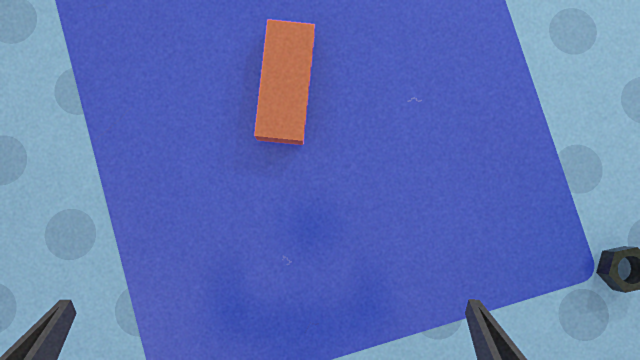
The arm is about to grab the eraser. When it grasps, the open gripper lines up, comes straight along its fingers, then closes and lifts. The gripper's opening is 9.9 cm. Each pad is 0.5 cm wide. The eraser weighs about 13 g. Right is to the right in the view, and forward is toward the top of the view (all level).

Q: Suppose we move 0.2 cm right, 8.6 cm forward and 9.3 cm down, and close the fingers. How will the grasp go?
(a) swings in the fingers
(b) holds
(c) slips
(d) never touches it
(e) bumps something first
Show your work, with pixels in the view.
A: Open fingertips: (186, 81) and (400, 83)
Their height above the table: 1.7 cm
Way in: clear.
Between the pads: nothing. They close 0.3 cm short of it.
Answer: d

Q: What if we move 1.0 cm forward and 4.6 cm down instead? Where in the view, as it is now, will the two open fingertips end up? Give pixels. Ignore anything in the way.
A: (140, 255) and (423, 255)

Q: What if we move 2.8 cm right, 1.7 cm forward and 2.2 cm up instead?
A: (159, 241) and (628, 242)

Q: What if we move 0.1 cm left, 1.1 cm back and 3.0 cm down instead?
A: (115, 326) and (433, 326)

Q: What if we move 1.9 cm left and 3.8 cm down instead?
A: (72, 287) and (373, 287)

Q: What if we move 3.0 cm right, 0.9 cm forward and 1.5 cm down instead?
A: (209, 266) and (554, 266)
